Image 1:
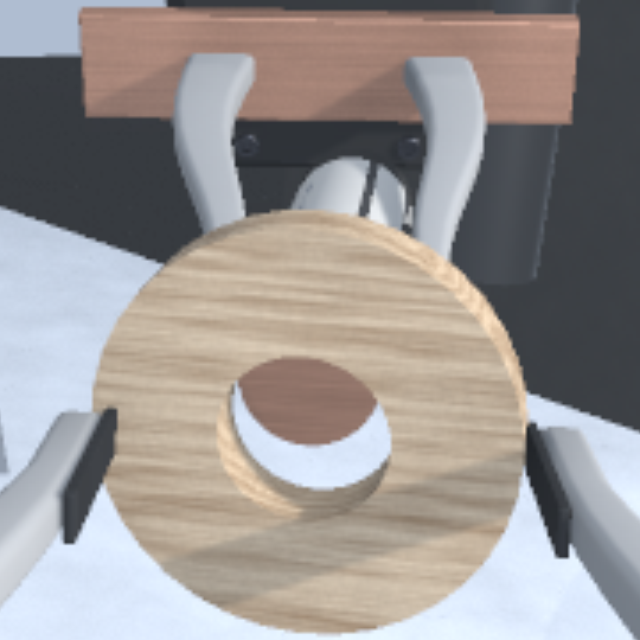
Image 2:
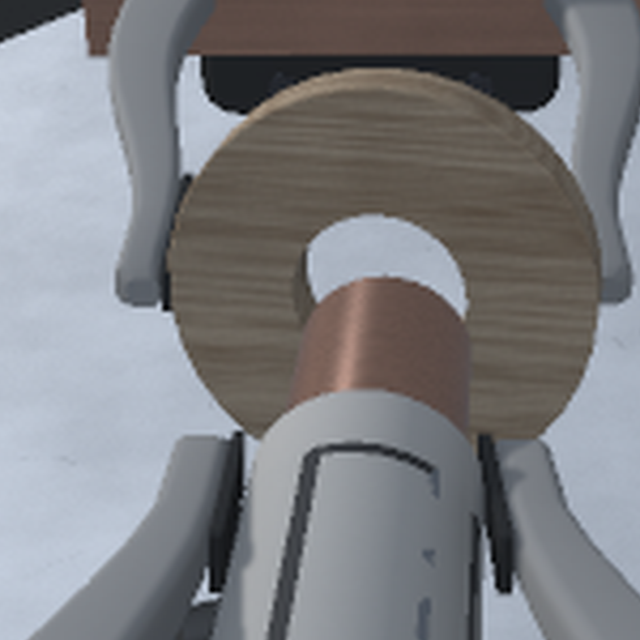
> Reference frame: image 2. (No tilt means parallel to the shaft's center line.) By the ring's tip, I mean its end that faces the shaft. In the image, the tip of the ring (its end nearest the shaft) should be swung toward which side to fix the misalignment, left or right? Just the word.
right
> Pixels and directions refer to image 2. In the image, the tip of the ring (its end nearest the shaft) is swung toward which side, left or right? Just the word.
left
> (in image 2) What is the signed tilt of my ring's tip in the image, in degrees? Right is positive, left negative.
-7°
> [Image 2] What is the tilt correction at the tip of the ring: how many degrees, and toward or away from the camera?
3° away from the camera
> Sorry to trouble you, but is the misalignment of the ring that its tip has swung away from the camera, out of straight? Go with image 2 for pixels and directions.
No
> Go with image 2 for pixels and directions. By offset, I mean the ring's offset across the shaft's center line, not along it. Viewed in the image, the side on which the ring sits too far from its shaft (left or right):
Left
